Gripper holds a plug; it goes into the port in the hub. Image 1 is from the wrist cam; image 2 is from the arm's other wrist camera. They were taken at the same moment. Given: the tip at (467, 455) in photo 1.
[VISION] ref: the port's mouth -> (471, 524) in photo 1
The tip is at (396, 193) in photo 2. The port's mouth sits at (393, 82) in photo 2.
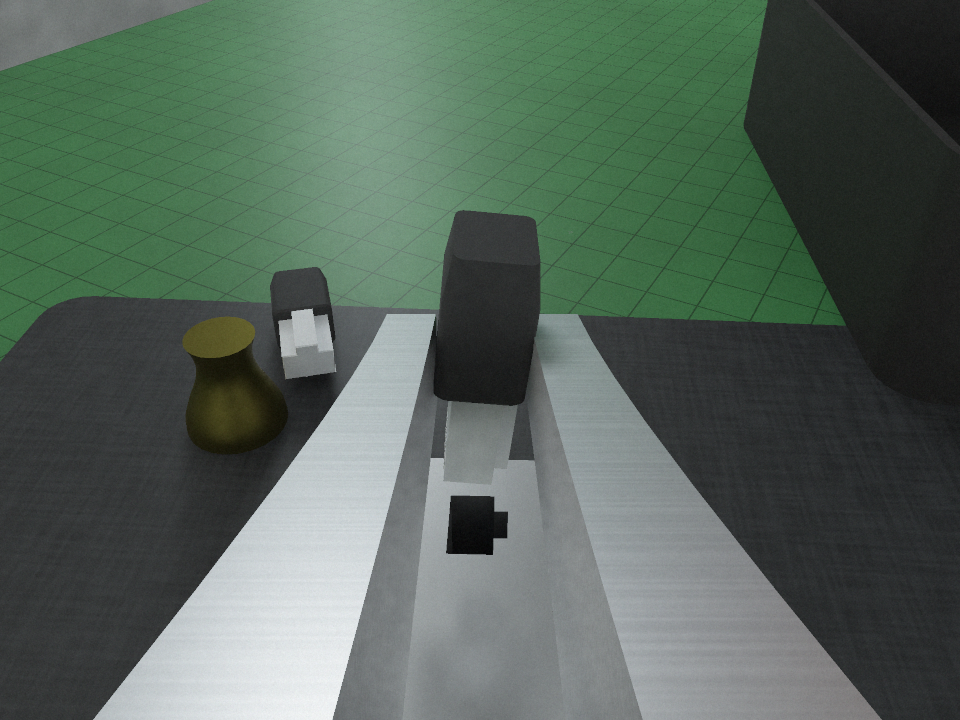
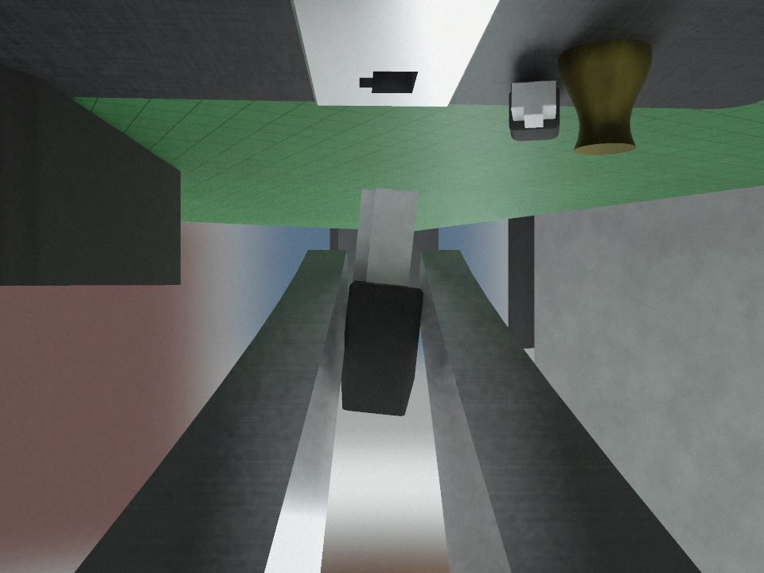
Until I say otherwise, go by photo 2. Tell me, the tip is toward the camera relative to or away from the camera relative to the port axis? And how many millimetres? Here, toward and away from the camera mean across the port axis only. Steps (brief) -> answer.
Photo 2: tip at (396, 193), port at (393, 82)
Photo 1: tip at (467, 455), port at (471, 524)
Let g be the gap along the axis, d the offset away from photo 2's camera, and s the offset to the right in photo 2
s ≈ 0.4 mm
In photo 2 it looks 17.4 mm out along the axis: 0.96 g + 0.29 d = 17.4
In photo 1 it looks 9.6 mm out along the axis: 0.66 g + 0.75 d = 9.6
Solving: g = 19.4 mm, d = -4.3 mm
Answer: toward, 4.3 mm
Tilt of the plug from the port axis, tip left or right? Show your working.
Tip at (396, 193)
30 mm back along its center line: (377, 376)
If it were straight, that would be at (396, 377)
The difference has a component of 19.2 px left
At about 6.1 px/mm, that's 19.2 / 6.1 = 3.1 mm
Its tail end leans asin(3.1 / 30) = 6° that way, so its tip points right
Answer: right
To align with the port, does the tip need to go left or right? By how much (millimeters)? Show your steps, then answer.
Tip at (396, 193), port at (393, 82)
Gap along the axis ≈ 19.5 mm
Pushed straight in, it lands at (396, 74)
Its miss has a component of 2.6 px right
Scale that way ≈ 6.0 px/mm
Offset = 2.6 / 6.0 = 0.4 mm
Answer: left, 0.4 mm
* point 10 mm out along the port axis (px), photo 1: (470, 479)
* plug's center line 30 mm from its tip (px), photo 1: (491, 272)
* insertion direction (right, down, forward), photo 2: [0.00, -1.00, 0.00]
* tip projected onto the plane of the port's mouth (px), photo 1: (468, 546)
